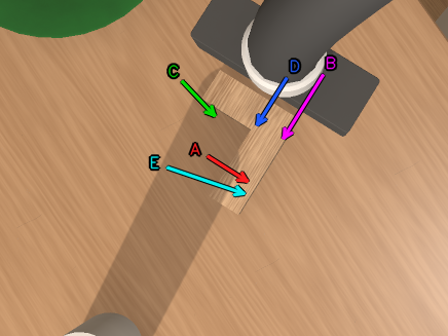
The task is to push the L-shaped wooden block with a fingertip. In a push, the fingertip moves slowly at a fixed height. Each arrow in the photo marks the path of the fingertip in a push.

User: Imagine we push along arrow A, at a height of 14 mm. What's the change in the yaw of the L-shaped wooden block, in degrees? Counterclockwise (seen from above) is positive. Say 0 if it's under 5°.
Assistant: 26
